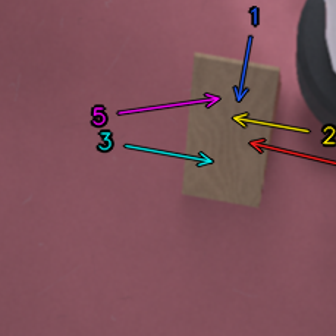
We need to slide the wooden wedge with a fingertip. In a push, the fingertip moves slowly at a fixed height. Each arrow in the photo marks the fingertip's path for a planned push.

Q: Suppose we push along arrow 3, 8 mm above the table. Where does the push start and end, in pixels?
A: From [125, 145] to [211, 161]

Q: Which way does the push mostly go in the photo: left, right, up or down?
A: right

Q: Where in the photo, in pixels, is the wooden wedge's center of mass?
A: [233, 117]

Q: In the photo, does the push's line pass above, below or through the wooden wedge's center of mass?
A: Below it

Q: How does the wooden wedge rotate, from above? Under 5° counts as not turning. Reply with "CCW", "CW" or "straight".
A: CCW
